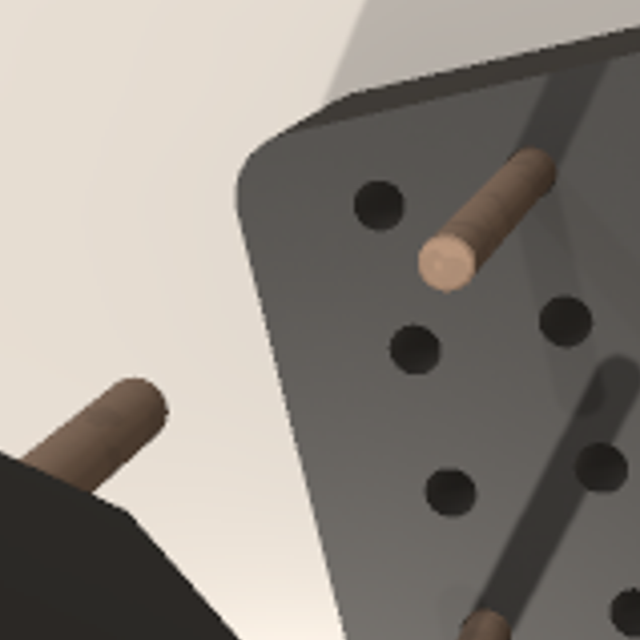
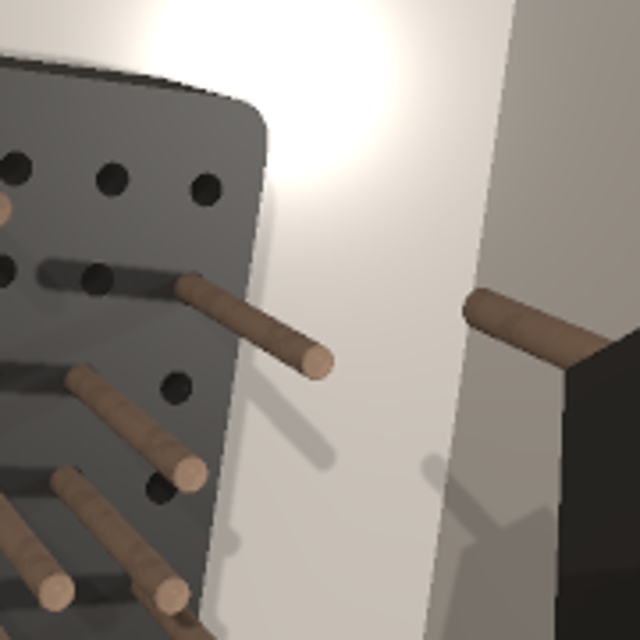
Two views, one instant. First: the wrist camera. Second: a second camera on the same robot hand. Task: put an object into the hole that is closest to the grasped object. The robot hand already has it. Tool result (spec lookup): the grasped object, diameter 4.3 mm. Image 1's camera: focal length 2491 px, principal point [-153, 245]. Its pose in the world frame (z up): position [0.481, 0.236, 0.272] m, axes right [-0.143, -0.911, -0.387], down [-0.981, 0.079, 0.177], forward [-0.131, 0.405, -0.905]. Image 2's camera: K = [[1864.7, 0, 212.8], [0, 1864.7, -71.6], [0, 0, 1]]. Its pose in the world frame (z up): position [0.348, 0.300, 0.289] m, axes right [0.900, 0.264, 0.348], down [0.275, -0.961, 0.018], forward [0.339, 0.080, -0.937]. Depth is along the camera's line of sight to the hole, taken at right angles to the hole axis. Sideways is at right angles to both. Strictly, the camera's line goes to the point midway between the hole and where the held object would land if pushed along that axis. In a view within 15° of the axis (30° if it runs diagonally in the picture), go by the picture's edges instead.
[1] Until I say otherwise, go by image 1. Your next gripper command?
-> It's lined up and straight, so guide it straight in.
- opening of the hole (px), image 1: [379, 205]
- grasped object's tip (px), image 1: [137, 408]
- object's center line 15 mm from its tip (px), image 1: [66, 468]
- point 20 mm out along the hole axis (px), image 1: [334, 243]
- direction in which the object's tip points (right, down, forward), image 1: [0.38, -0.18, 0.91]
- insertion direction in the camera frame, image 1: [0.39, -0.18, 0.90]
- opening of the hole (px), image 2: [206, 190]
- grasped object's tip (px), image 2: [479, 308]
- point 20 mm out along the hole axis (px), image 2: [258, 212]
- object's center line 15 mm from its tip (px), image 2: [556, 341]
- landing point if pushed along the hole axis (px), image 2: [206, 190]
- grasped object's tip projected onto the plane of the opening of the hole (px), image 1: [379, 205]
